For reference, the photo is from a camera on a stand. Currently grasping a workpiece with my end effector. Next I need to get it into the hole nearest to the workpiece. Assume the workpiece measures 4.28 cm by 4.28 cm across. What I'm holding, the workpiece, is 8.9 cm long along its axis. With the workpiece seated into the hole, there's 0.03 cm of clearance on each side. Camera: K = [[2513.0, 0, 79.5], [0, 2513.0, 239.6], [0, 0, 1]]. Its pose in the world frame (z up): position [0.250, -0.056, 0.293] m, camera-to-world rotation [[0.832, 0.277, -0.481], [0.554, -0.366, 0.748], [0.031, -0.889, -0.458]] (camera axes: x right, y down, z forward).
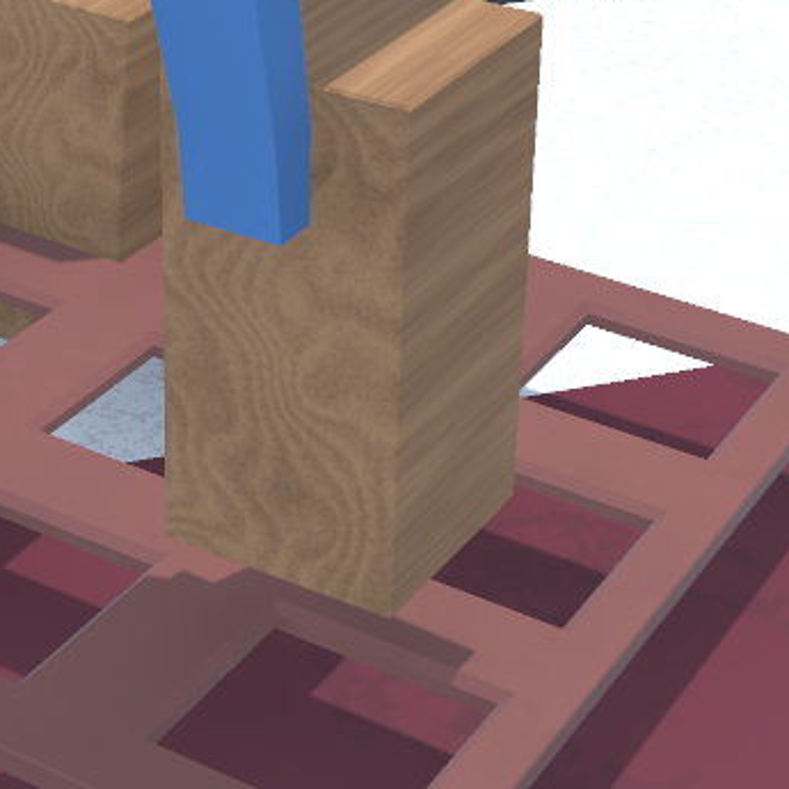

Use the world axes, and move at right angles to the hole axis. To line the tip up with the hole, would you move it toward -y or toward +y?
-y
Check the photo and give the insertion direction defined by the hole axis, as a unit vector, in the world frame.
[0.00, 0.00, -1.00]
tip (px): [341, 518]
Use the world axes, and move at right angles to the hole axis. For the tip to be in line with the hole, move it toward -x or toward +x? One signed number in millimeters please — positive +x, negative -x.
+8.7
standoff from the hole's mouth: 26.1 mm
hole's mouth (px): [325, 712]
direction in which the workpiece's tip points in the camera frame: [0.03, 0.89, 0.46]
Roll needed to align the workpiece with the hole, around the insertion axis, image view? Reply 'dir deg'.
ccw 1.7
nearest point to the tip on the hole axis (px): [337, 583]
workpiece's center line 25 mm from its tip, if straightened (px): [353, 391]
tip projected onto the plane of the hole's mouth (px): [329, 643]
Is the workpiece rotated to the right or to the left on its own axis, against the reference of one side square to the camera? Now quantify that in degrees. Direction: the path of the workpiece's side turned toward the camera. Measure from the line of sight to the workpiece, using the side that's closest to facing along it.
29.3° left
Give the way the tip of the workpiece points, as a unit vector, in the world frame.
[0.05, 0.03, -1.00]
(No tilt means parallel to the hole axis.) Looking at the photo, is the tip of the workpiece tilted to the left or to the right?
To the right.
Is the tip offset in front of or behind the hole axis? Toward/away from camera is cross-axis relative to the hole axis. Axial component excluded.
behind
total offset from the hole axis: 19.4 mm
